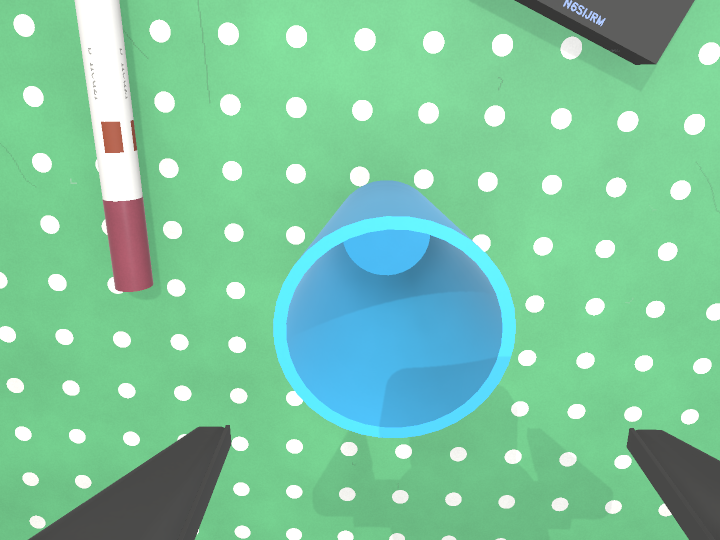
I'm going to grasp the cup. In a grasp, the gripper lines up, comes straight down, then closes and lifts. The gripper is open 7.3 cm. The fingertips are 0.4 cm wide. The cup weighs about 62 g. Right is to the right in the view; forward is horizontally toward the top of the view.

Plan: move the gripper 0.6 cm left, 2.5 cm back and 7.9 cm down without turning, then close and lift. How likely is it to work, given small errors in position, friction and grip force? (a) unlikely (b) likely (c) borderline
c

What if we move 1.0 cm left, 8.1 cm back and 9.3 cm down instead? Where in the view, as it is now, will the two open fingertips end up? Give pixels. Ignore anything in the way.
(274, 476) and (468, 478)

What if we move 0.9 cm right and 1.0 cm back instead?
(279, 481) and (665, 484)
